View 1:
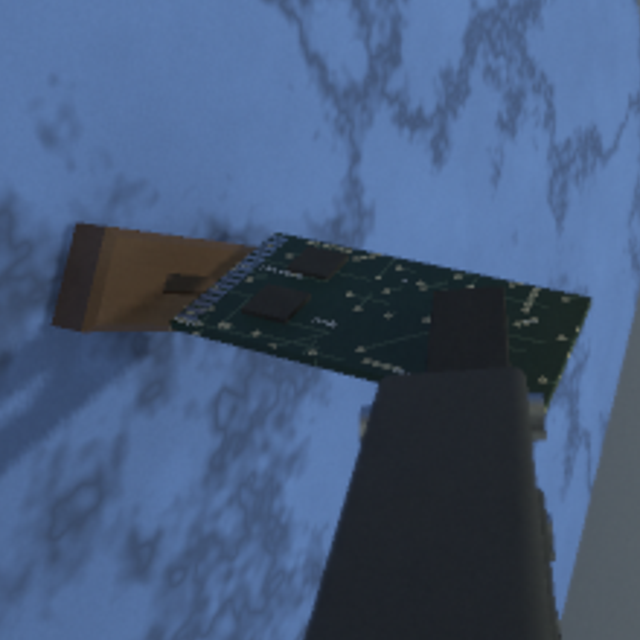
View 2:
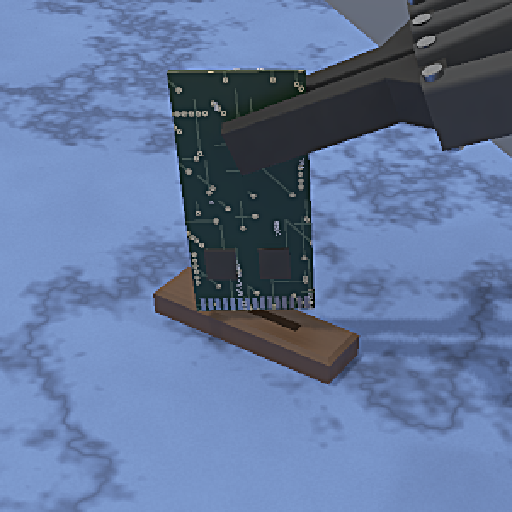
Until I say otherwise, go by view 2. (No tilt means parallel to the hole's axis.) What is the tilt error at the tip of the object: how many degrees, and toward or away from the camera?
6° toward the camera
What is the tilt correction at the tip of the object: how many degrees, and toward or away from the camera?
6° away from the camera
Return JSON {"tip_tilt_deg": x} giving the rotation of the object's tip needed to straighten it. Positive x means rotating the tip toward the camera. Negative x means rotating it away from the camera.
{"tip_tilt_deg": -6}
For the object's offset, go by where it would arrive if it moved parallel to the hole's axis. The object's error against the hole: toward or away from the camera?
Toward
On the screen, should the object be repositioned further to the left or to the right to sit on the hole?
It should be repositioned further to the left.
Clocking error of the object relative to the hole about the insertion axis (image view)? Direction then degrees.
CCW 31 deg
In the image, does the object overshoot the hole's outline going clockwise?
No.
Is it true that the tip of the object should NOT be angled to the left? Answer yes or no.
no
